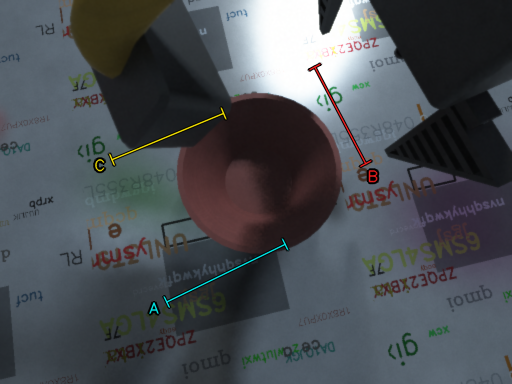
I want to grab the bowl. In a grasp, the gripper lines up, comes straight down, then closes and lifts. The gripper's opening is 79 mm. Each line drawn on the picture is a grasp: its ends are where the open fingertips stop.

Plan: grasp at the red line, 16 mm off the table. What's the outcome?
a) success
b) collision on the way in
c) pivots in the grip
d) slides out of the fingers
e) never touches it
e
